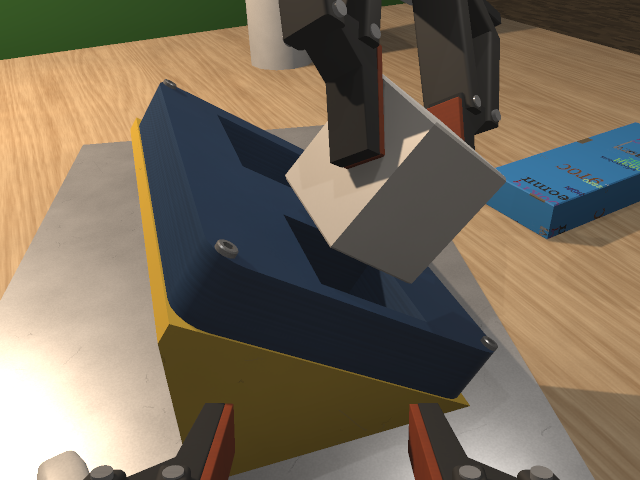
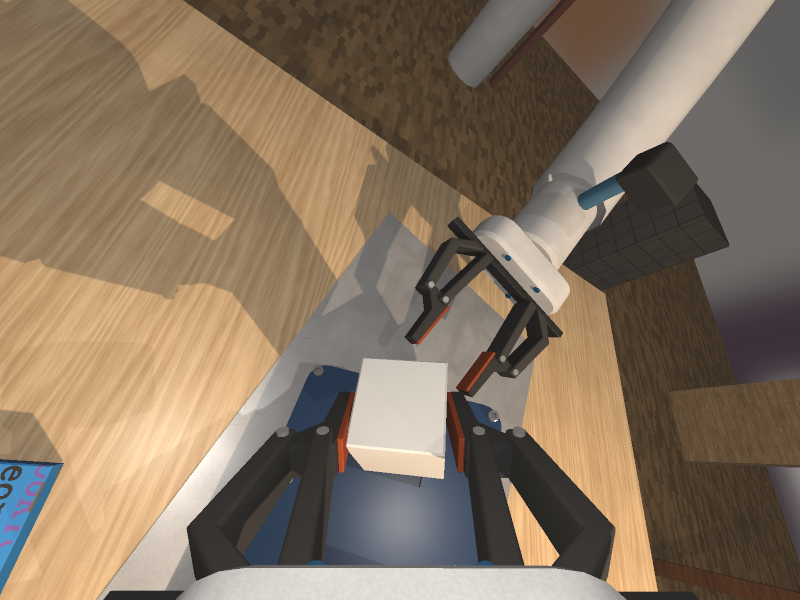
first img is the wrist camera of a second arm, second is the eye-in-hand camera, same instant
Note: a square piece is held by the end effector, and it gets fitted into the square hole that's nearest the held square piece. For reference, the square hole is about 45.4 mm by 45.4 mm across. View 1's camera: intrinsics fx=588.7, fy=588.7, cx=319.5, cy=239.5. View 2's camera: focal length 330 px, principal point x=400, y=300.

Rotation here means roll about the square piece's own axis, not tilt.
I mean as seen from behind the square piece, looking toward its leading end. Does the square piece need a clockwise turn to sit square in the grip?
No
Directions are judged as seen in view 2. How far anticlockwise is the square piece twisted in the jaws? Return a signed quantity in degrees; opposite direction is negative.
-7
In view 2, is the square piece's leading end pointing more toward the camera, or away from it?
Away
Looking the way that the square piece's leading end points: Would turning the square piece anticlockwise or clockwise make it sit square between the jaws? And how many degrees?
Anticlockwise, 7°
